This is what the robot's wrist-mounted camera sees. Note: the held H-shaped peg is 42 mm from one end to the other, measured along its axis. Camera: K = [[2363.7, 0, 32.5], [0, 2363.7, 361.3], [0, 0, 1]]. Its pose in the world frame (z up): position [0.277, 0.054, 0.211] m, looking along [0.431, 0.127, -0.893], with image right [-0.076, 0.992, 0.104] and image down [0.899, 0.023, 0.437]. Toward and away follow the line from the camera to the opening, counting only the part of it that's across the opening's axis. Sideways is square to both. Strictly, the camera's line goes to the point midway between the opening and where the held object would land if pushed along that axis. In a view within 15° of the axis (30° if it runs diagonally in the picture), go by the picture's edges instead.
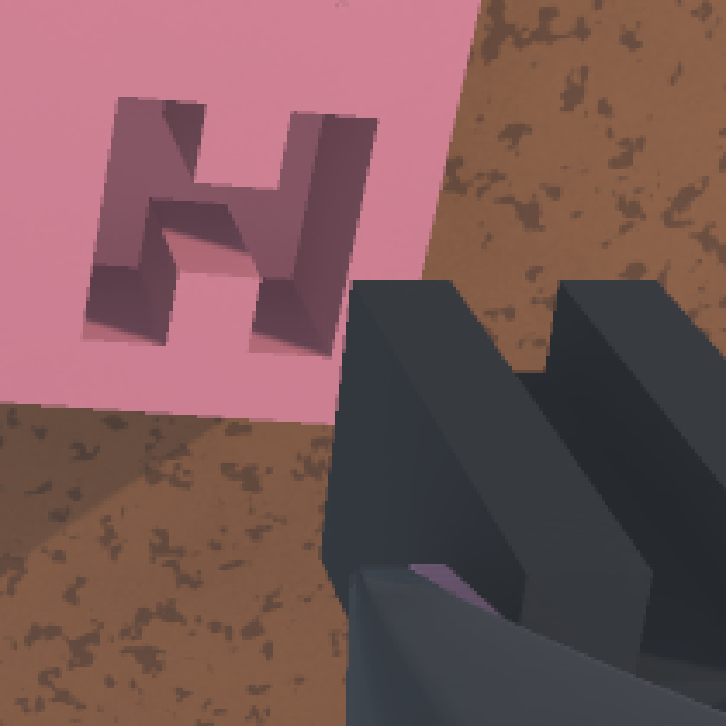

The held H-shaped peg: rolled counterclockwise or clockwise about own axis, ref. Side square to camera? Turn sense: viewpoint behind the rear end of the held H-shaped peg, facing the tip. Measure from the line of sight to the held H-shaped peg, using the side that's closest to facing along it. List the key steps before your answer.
Across its tip, its midline runs from (334, 422) to (631, 419)
Square to the camera, that would run from (353, 501) to (617, 339)
So it's rolled about 36° clockwise
So: Clockwise
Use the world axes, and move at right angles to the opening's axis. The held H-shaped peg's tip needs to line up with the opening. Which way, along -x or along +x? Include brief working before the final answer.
Move right ≈ -11.1 mm, along [-0.54, 0.84, 0.00]
Move farther from the camera ≈ -5.1 mm, along [0.84, 0.54, 0.00]
x: -11.1 × -0.54 + -5.1 × 0.84 = 1.7 mm
So: +x
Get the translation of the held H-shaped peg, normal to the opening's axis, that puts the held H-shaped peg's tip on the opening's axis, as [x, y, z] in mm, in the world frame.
[1.6, -12.1, 0.0]
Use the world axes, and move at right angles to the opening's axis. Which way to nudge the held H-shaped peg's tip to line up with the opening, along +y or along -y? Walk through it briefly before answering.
Move right ≈ -11.1 mm, along [-0.54, 0.84, 0.00]
Move farther from the camera ≈ -5.1 mm, along [0.84, 0.54, 0.00]
y: -11.1 × 0.84 + -5.1 × 0.54 = -12.1 mm
So: -y
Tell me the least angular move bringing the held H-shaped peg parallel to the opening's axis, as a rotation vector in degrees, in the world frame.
[1, 1, 0]
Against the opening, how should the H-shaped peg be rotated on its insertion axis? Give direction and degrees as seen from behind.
Clockwise 4°
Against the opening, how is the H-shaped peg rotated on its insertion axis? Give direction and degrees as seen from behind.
Anticlockwise 4°
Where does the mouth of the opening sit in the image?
(227, 230)
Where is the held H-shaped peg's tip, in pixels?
(484, 421)
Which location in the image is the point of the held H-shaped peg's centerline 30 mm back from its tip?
(621, 635)
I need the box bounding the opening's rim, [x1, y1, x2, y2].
[81, 98, 378, 355]
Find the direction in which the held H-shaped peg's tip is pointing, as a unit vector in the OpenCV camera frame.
[-0.12, -0.43, 0.90]
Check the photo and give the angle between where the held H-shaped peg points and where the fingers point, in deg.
15°
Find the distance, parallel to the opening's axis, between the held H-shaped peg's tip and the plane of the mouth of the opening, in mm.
39.6 mm
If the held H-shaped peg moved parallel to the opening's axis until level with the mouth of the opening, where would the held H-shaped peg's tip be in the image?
(362, 218)
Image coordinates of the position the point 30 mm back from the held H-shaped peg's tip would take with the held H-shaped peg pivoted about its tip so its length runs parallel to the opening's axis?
(615, 638)
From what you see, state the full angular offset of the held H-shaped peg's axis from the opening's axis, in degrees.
1°
